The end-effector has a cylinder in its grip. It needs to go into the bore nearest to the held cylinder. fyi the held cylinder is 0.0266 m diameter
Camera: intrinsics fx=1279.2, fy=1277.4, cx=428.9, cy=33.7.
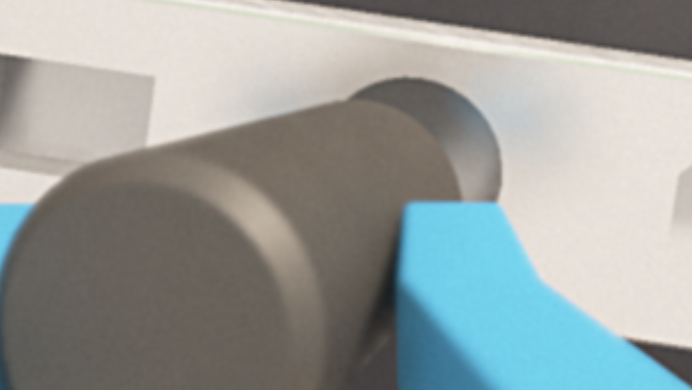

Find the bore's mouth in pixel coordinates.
(407, 171)
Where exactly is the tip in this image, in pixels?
(357, 208)
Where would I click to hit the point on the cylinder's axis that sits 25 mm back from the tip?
(294, 245)
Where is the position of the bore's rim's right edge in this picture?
(502, 172)
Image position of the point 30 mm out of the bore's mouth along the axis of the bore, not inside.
(397, 203)
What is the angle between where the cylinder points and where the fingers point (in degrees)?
14.1
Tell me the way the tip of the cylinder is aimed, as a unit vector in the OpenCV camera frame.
[0.20, -0.02, 0.98]
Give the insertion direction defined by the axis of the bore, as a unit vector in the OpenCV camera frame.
[0.03, -0.03, 1.00]
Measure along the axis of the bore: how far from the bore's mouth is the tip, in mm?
Hard to tell from nearly end-on: probably 38 to 59 mm. A look from the side would settle it.
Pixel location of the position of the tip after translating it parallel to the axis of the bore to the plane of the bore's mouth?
(382, 158)
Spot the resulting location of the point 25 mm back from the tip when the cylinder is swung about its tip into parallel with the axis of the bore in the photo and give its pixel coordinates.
(336, 250)
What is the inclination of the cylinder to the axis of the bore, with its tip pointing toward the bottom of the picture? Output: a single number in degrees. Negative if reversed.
0.9
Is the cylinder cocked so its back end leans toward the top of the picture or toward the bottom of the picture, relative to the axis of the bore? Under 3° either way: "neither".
neither
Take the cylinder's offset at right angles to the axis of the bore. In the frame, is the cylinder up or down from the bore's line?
It's up from the line in the frame.
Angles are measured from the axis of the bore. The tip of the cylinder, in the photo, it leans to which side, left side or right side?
right
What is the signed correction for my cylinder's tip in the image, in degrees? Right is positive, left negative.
-10.0°
